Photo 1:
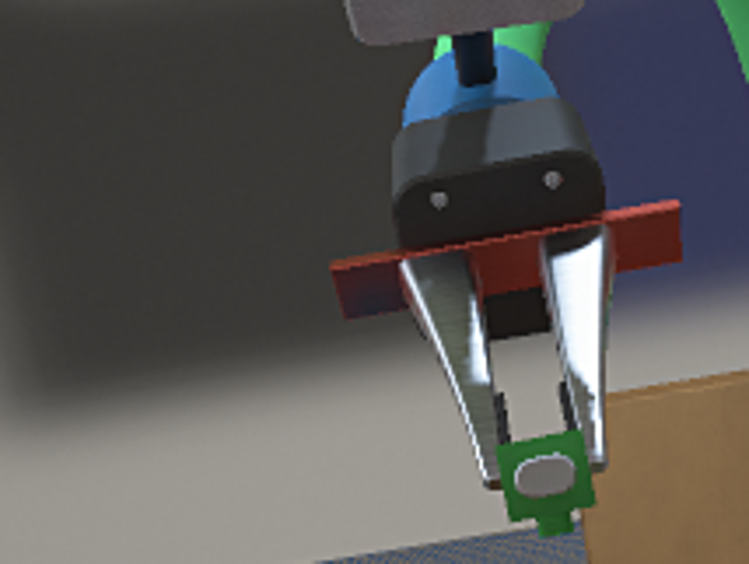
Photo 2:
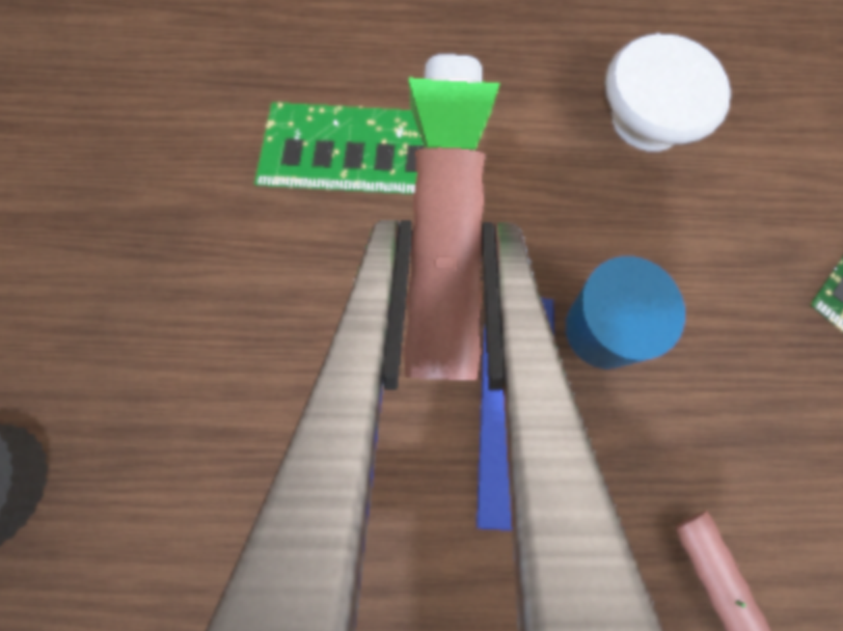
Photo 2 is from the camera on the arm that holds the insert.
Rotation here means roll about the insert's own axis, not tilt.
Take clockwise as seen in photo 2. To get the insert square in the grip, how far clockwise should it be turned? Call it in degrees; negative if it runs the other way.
-2
